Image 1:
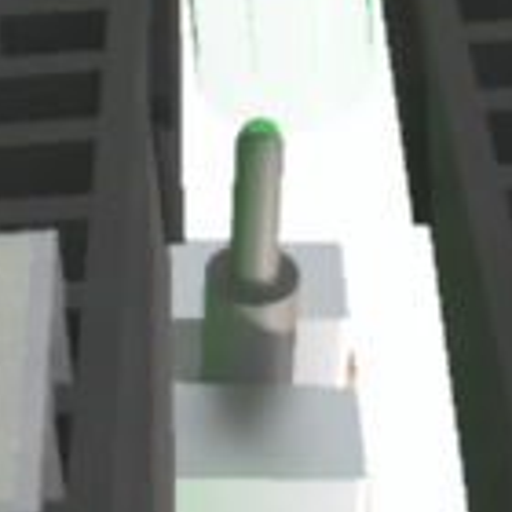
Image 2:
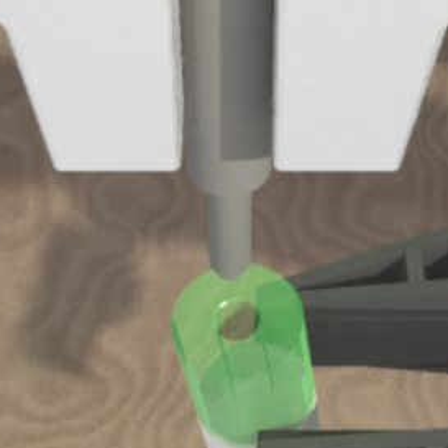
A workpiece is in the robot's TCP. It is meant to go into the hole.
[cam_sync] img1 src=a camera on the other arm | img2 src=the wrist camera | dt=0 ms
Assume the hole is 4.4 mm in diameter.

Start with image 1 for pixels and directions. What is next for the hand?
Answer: Swing the workpiece's rear end 7° right and 7° farther from the camera, pivoting on its tip. Move the workpiece 2.1 mm right. Then guide it straight in.
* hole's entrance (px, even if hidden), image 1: (285, 69)
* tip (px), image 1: (260, 127)
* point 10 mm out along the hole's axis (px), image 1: (293, 170)
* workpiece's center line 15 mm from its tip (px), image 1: (251, 287)
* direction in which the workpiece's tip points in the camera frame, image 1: [0.02, -0.85, -0.53]
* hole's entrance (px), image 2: (236, 319)
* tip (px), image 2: (229, 269)
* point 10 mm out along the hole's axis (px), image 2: (223, 261)
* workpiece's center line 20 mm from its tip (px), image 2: (228, 111)
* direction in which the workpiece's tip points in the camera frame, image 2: [0.00, 0.70, 0.71]
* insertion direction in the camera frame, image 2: [0.12, 0.61, 0.78]
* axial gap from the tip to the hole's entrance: 5.4 mm
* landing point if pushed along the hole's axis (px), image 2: (237, 300)
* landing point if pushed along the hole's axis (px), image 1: (255, 72)

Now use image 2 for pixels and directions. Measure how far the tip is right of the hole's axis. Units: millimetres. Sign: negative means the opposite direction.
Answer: 0.4
